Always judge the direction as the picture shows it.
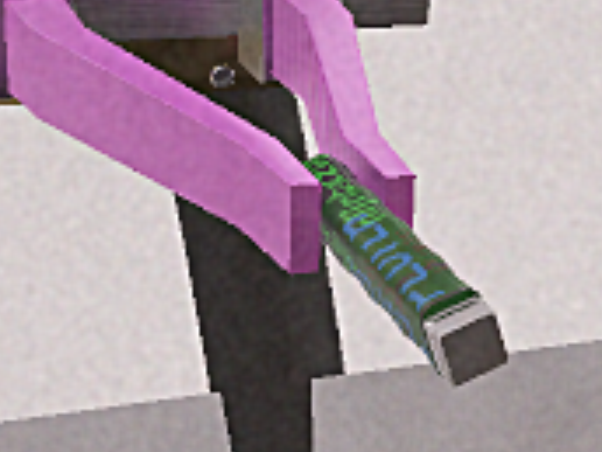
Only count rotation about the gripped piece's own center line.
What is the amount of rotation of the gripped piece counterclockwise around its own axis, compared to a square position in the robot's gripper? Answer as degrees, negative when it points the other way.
+20

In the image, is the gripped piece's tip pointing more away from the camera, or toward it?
Toward

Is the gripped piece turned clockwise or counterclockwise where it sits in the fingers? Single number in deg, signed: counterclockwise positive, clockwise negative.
+20
